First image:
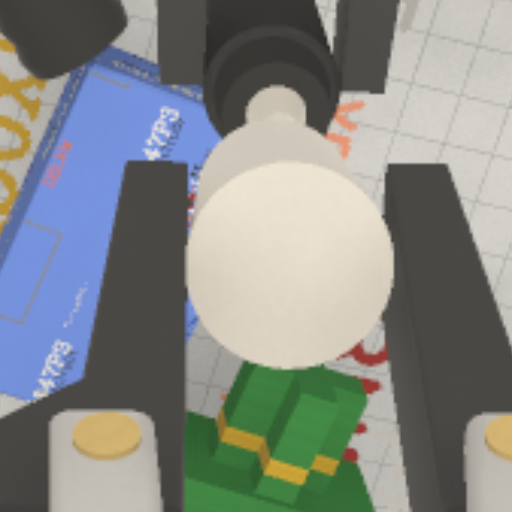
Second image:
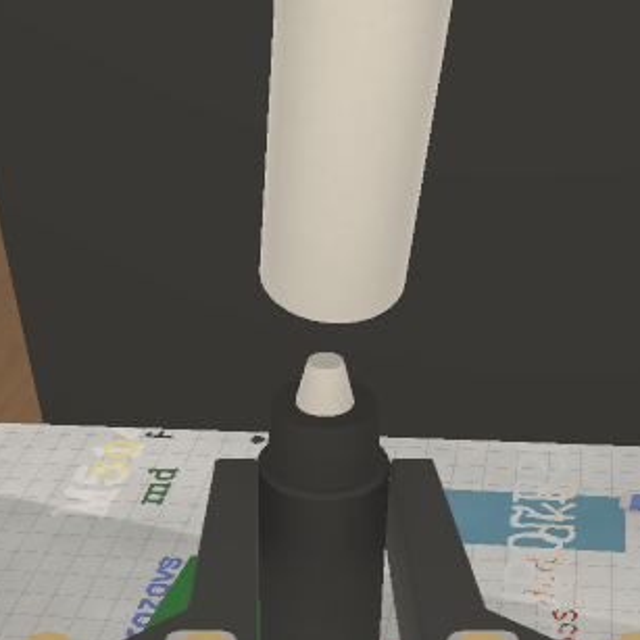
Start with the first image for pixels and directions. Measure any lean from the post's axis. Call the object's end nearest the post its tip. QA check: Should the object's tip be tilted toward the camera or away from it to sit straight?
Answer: The tip should be tilted 14.9° toward the camera.

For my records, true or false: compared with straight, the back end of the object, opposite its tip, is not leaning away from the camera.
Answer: True

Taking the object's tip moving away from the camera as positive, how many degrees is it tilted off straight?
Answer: 14.9°

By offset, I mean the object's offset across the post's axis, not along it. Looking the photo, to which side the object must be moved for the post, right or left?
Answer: Right

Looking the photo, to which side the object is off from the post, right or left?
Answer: Left

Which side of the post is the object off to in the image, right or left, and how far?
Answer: Left, 1.9 mm

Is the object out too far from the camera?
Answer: Yes

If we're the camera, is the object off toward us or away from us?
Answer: away from us
